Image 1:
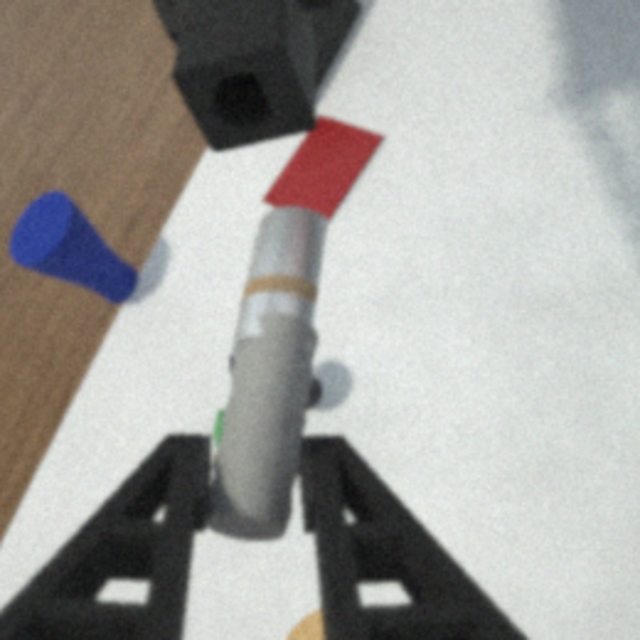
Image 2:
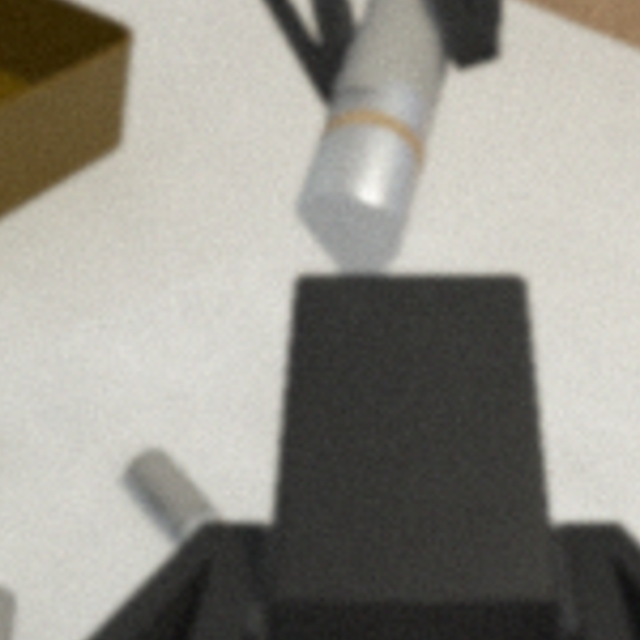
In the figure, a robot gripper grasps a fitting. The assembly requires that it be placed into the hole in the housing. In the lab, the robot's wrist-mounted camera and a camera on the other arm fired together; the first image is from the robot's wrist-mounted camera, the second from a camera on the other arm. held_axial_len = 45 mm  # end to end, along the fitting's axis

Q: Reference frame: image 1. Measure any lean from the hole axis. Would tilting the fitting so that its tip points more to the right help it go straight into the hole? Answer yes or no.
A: no

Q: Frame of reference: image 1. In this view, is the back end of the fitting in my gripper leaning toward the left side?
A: Yes

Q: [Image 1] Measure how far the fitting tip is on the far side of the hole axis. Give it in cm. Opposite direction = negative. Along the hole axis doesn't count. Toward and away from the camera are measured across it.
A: 0.37

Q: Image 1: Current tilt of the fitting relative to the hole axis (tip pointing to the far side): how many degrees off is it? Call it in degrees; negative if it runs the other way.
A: -3

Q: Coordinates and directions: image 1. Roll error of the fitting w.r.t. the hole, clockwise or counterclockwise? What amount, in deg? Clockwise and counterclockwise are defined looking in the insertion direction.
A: 32° clockwise

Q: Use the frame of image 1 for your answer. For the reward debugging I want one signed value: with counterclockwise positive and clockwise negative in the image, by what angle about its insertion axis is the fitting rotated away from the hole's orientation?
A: -32°
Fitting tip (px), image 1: [297, 230]
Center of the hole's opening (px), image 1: [246, 102]
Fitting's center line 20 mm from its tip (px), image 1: [276, 349]
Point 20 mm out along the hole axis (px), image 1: [241, 191]
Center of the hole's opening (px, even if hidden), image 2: [410, 358]
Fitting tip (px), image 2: [345, 236]
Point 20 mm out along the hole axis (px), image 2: [410, 213]
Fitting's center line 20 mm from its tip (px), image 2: [378, 127]
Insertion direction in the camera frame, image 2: [0.03, 0.57, -0.82]
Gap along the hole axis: 2.42 cm
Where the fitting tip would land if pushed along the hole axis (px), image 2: [336, 408]
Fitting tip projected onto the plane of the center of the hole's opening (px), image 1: [296, 119]
